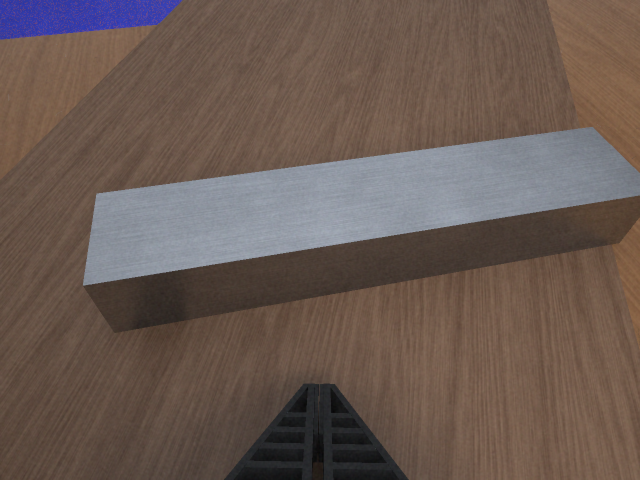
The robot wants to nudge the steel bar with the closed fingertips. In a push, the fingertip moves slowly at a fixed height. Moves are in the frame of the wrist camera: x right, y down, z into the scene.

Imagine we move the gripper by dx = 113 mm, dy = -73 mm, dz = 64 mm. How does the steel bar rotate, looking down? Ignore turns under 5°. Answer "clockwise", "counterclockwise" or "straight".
counterclockwise
